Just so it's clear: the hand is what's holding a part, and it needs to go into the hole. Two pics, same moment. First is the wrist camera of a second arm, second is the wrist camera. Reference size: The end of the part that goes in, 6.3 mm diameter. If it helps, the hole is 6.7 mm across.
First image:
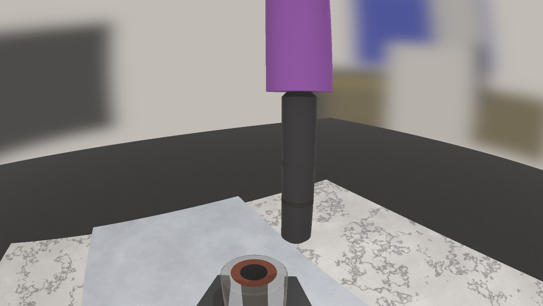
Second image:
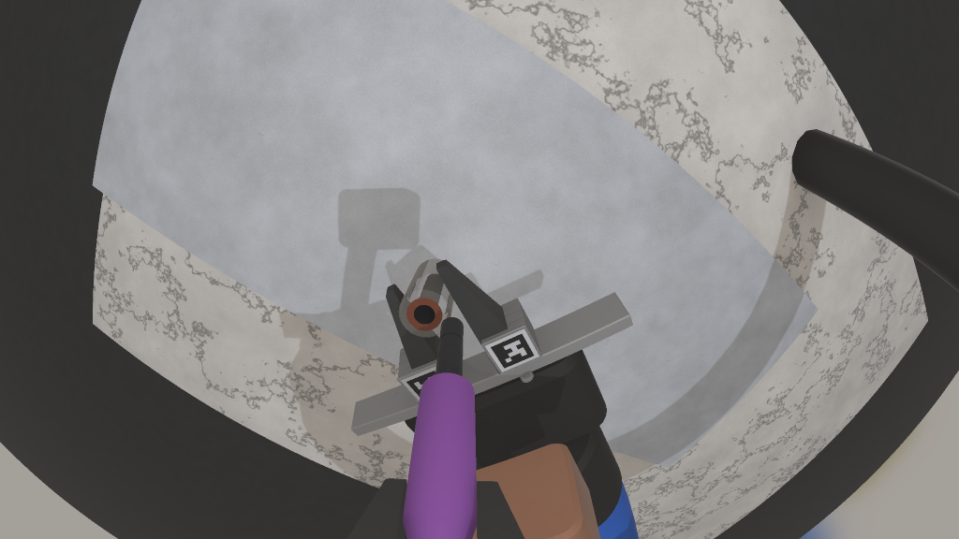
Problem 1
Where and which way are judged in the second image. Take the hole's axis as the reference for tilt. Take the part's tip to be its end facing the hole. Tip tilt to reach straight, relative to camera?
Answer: 4° away from the camera.
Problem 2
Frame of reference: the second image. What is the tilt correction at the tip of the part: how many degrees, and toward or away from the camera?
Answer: 4° away from the camera
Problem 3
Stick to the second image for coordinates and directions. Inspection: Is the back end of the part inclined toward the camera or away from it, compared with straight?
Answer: The back end is inclined 4° away from the camera.
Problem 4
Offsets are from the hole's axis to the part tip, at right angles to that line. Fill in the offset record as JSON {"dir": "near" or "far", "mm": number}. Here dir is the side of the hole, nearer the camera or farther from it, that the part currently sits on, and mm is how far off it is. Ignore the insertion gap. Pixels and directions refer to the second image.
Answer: {"dir": "near", "mm": 4.4}
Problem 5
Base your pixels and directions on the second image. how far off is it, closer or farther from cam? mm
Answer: closer, 4.4 mm
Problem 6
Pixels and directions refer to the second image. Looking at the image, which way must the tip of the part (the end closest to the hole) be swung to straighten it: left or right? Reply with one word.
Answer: right
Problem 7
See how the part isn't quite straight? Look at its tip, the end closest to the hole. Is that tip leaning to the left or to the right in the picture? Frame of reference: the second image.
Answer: Left
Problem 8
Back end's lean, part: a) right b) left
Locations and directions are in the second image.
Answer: a
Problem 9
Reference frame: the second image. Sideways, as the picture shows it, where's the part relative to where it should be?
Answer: Too far right
